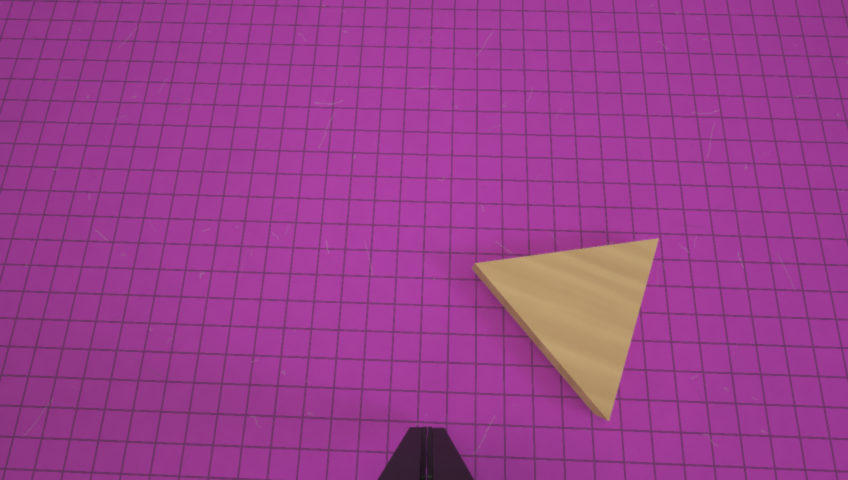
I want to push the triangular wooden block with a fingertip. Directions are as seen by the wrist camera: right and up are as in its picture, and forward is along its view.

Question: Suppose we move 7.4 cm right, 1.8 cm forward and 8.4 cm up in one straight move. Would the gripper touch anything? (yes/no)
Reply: yes
